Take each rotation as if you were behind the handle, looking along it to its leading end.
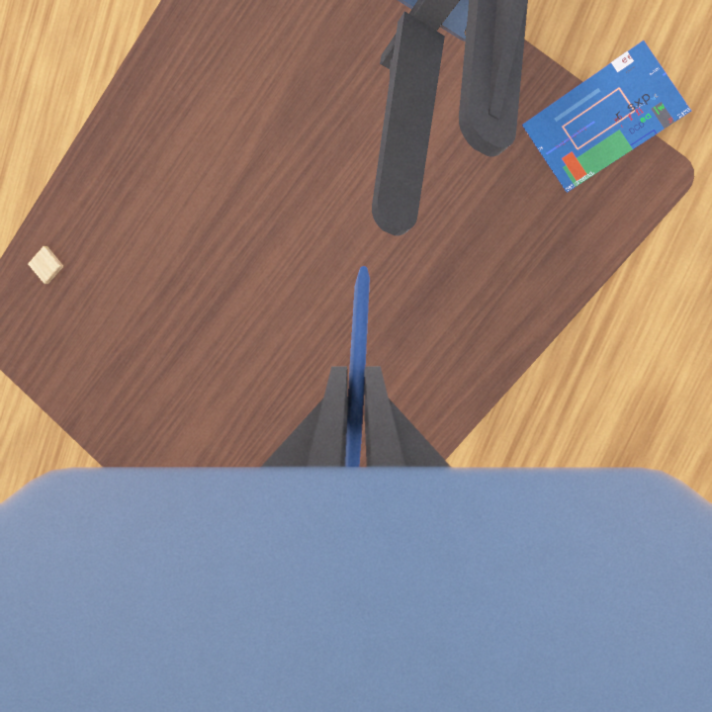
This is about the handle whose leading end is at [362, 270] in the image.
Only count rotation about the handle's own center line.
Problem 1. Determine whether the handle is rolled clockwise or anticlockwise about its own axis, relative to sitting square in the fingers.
clockwise

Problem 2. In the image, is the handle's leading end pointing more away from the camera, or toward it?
away
